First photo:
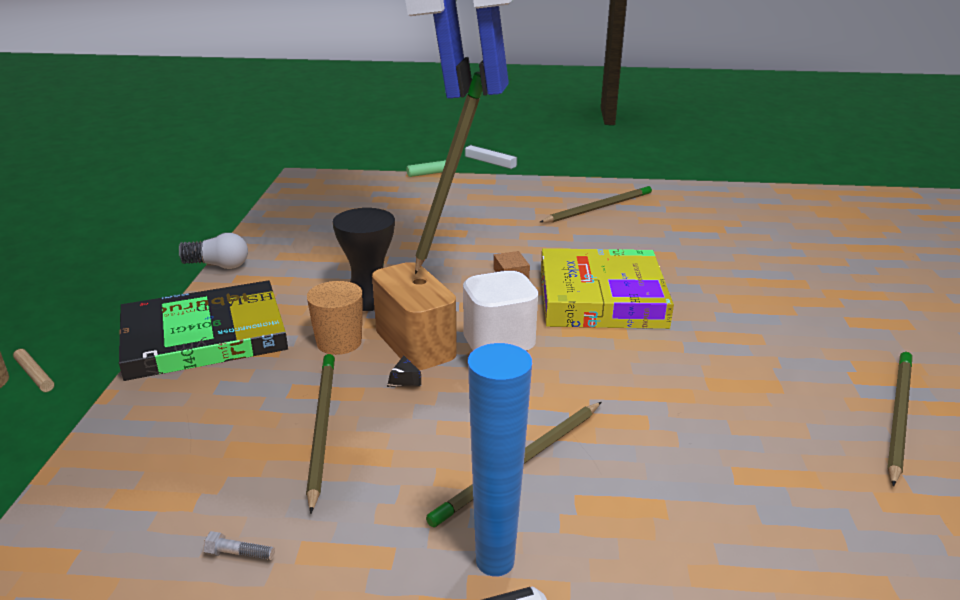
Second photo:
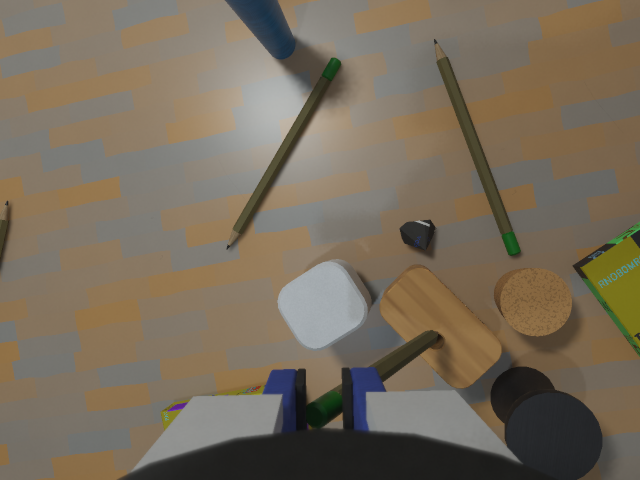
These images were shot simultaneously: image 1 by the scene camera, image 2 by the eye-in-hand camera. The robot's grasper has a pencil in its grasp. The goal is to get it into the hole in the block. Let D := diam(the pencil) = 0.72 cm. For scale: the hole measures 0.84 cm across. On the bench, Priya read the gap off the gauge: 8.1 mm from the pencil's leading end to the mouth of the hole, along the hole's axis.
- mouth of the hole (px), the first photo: [419, 280]
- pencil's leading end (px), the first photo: [415, 273]
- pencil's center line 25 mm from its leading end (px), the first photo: [426, 240]
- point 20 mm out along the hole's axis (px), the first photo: [418, 252]
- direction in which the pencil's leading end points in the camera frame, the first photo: [-0.31, 0.79, 0.53]
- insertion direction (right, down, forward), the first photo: [-0.01, 0.87, 0.50]
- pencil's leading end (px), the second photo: [437, 332]
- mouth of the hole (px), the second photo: [435, 341]
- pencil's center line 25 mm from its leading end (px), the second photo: [423, 341]
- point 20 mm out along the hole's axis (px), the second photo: [438, 349]
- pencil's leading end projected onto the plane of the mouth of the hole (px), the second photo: [436, 329]
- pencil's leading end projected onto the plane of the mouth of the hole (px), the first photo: [415, 285]

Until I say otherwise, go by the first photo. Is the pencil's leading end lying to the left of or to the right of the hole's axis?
left

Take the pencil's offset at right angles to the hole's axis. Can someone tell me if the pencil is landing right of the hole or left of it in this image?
It's landing left of it.

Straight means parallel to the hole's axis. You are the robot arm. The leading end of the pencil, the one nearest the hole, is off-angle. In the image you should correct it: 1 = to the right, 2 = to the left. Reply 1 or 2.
1

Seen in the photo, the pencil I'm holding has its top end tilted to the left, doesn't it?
No

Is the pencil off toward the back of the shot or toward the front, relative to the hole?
Toward the front

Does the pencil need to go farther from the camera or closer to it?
Farther from the camera, by 5.8 mm.

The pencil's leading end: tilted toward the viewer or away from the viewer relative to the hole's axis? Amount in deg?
5° away

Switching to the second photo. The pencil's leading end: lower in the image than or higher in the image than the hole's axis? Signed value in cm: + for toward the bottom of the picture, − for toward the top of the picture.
-0.62

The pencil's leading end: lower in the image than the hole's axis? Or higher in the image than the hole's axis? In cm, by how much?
0.62 cm higher
